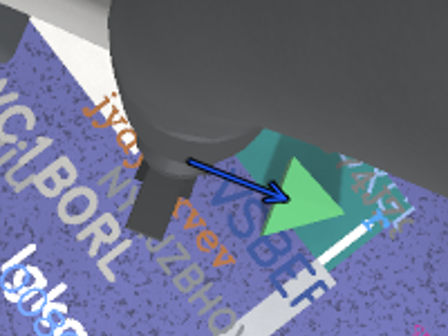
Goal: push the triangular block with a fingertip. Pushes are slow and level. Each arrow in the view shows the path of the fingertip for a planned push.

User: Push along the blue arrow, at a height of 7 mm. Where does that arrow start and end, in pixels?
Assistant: From [189, 161] to [285, 198]

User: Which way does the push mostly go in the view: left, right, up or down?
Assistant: right

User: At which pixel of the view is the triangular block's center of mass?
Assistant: [298, 202]

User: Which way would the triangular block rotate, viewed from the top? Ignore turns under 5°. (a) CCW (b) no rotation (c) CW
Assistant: b
